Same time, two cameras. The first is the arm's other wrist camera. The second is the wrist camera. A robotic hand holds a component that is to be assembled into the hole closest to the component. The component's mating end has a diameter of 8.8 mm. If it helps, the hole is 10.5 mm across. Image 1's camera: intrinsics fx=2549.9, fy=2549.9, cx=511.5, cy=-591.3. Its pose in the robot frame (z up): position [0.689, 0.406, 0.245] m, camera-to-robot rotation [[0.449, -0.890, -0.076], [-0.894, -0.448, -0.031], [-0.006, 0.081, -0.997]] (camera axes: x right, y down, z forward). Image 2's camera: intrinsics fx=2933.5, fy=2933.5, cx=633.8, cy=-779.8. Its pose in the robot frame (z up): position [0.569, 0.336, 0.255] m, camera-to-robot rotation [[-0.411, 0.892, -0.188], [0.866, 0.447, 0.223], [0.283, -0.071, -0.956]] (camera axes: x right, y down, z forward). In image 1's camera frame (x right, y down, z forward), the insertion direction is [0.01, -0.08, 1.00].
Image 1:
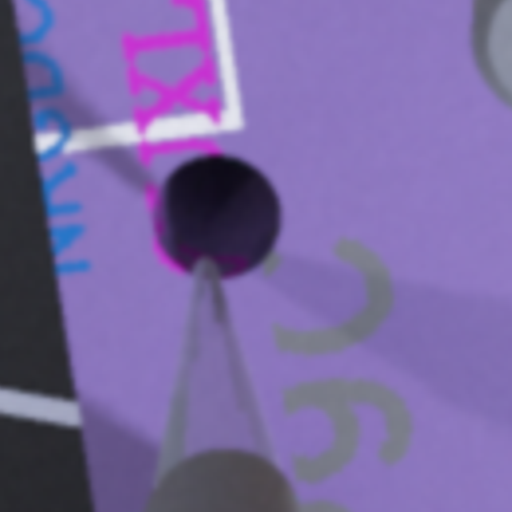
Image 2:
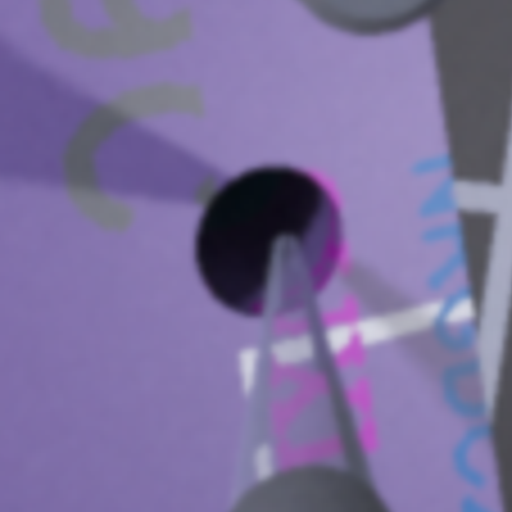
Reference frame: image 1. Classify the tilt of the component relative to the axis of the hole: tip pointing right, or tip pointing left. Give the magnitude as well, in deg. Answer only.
left, 7°

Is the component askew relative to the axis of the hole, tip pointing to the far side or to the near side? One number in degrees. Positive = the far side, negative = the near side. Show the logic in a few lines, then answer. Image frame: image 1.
Tip at [205, 269]
30 mm back along its center line: [215, 423]
If it were straight, that would be at [148, 459]
The difference has a component of 50.2 px to the near side
At about 14.58 px/mm, that's 50.2 / 14.58 = 3.4 mm
Its rear end leans asin(3.4 / 30) = 7° that way, so its tip points to the far side
Final answer: 7

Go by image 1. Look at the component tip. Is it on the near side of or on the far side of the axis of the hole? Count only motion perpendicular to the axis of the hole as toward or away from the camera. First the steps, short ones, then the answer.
Image 1: tip at [205, 269], hole at [216, 217]
Image 2: tip at [286, 248], hole at [269, 241]
Let g be the gap along the axis, d the offset away from image 1's camera, and s the offset to the right in image 1
s ≈ 0.3 mm
In image 1 it looks 3.9 mm out along the axis: 0.39 g + 0.92 d = 3.9
In image 2 it looks 1.0 mm out along the axis: 0.3 g - 0.64 d - 0.7 s = 1.0
Solving: g = 6.9 mm, d = 1.3 mm
Final answer: far side
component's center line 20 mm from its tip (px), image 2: [294, 363]
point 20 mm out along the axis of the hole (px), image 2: [321, 324]
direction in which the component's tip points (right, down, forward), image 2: [-0.14, -0.01, 0.99]
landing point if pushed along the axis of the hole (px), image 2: [270, 221]
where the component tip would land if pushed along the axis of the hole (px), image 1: [216, 233]

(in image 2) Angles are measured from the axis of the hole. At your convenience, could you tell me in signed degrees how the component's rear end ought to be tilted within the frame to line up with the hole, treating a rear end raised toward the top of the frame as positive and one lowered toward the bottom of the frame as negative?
+5°
